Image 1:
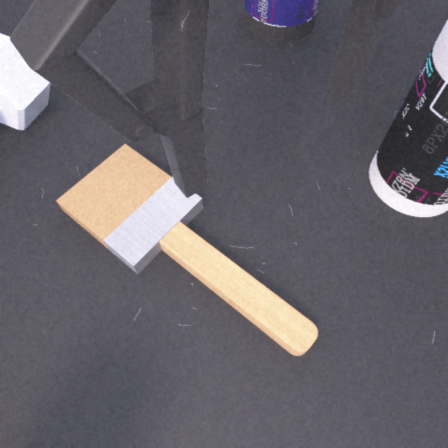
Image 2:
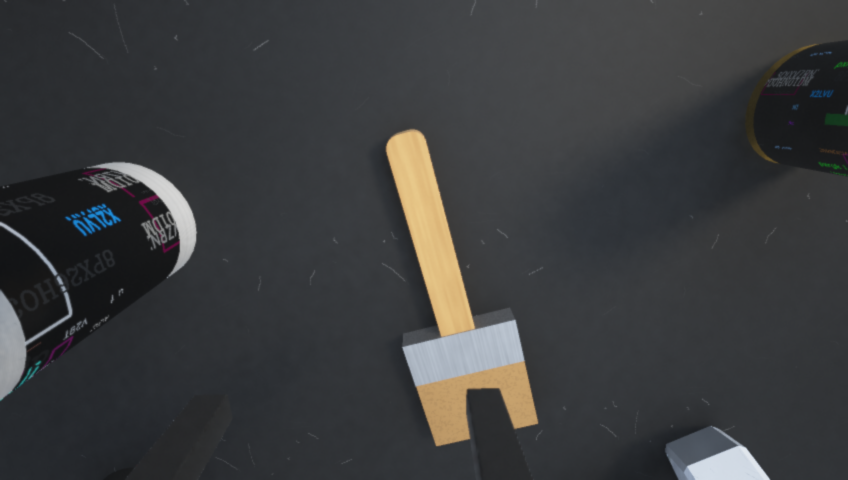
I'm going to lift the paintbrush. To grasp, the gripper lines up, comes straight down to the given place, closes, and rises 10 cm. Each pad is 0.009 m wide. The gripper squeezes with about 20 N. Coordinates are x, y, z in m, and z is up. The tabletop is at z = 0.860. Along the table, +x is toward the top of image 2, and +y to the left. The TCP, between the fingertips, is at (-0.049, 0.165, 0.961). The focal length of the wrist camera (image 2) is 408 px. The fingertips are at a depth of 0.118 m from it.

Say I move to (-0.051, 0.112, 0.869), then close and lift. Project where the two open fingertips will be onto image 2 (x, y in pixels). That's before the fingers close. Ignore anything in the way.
(415, 276) and (549, 273)

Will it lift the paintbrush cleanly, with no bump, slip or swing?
Yes
